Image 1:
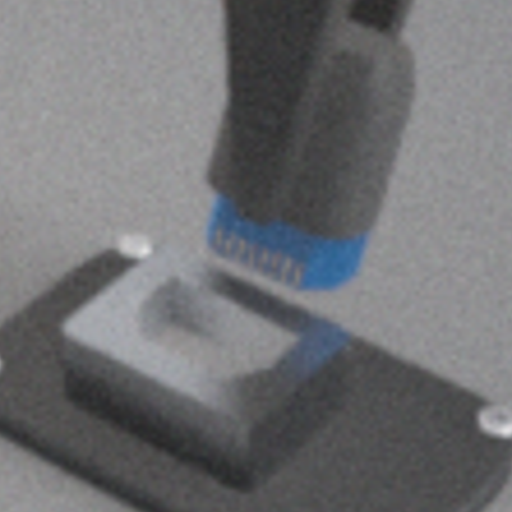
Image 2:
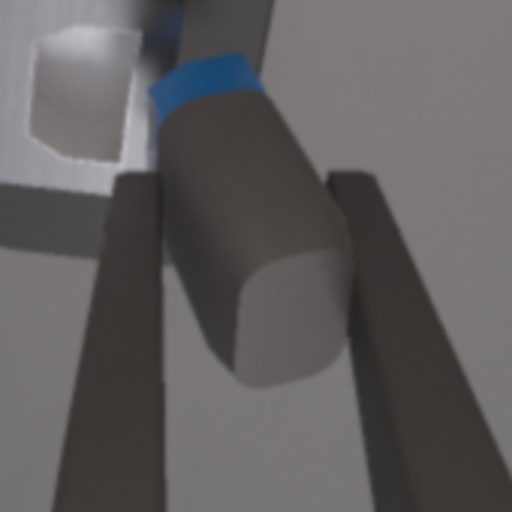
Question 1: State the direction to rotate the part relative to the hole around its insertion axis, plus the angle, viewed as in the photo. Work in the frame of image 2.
clockwise, 6.6°
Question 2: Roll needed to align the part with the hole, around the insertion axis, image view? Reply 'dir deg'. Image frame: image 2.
cw 6.6
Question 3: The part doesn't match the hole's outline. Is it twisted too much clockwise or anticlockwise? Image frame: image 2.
anticlockwise
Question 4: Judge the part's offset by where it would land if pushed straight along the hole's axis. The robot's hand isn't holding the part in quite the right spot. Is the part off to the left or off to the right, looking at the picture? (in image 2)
It's off to the right.
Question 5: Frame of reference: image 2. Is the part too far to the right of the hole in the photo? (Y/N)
Y
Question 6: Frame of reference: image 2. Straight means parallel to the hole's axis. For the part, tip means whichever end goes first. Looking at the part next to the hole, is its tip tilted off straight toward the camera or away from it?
Its tip is tilted off toward the camera.
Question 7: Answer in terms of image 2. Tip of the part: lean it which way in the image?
Right
